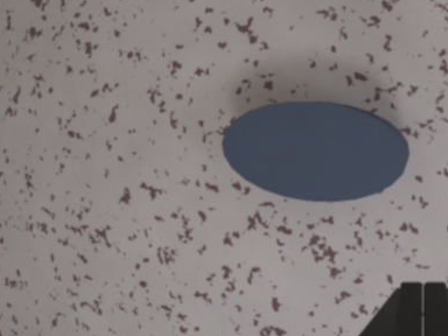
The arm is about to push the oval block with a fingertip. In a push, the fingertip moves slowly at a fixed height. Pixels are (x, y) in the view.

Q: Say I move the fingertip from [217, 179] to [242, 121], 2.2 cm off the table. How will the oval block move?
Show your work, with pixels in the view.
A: In the view, it goes mostly up.
The center of mass is at [318, 148].
The push's line passes left of the center of mass.
Pushing up, left of the center of mass, turns it clockwise.
Answer: It slides, and turns clockwise by about 25° (seen from above).
